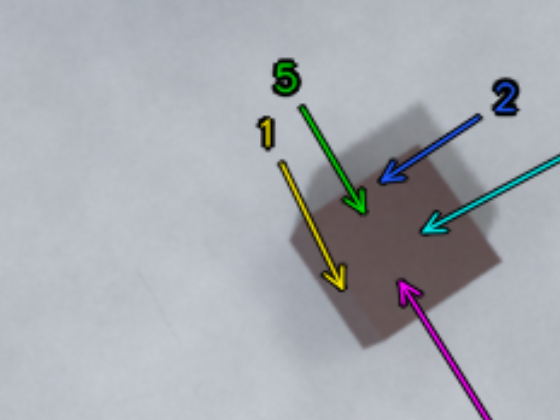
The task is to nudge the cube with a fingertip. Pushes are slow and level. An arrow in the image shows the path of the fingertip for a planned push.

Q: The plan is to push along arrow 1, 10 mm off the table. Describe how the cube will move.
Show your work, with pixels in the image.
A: The push goes from [281, 163] to [341, 287].
In the image, it goes mostly down.
The center of mass is at [389, 250]. Projected to the push's height, it's at [385, 254].
The push's line passes left of the center of mass.
Pushing down, left of the center of mass, turns it counterclockwise.
Answer: It slides, and turns counterclockwise by about 35° (seen from above).
